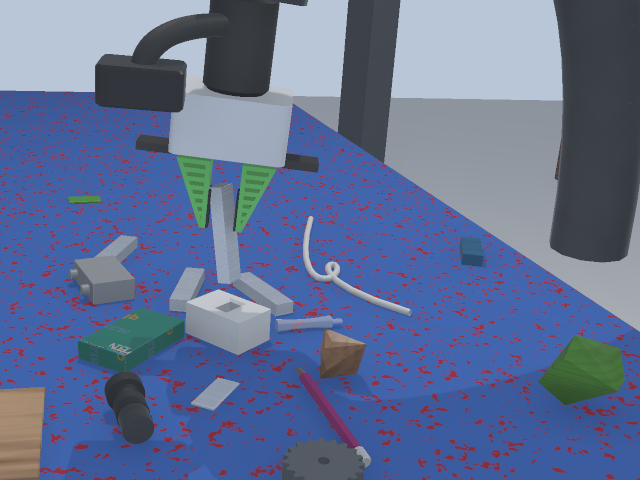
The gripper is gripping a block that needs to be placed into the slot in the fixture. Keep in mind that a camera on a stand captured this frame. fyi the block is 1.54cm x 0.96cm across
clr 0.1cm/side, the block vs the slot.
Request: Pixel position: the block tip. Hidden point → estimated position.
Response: (229, 280)
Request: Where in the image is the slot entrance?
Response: (228, 305)
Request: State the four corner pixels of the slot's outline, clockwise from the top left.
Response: (213, 306), (230, 299), (242, 304), (226, 311)
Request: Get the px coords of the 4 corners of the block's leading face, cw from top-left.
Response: (217, 283), (229, 276), (241, 277), (230, 284)
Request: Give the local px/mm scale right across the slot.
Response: 1.4
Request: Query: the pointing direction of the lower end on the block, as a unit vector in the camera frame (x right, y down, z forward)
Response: [0.07, 0.96, 0.26]
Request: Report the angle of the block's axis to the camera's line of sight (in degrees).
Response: 73.3
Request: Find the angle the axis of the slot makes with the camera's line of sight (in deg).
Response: 66.4
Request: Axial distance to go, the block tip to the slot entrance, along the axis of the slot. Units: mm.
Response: 19.1 mm
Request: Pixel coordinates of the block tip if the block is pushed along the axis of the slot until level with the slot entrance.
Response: (228, 305)
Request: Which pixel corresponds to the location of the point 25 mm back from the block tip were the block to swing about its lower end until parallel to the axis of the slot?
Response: (230, 246)
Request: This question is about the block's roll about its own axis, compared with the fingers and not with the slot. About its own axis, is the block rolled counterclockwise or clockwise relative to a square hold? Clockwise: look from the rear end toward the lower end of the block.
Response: Clockwise
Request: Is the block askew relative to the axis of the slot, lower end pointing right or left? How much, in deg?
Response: 7.3 degrees right
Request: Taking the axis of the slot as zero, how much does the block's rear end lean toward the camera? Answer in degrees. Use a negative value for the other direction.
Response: -5.1
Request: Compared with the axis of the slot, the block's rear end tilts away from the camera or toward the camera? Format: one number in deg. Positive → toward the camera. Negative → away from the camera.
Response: -5.1
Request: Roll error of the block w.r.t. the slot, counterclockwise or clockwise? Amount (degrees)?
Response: 11.8 degrees counterclockwise
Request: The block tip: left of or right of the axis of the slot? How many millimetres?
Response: 0.2 mm right
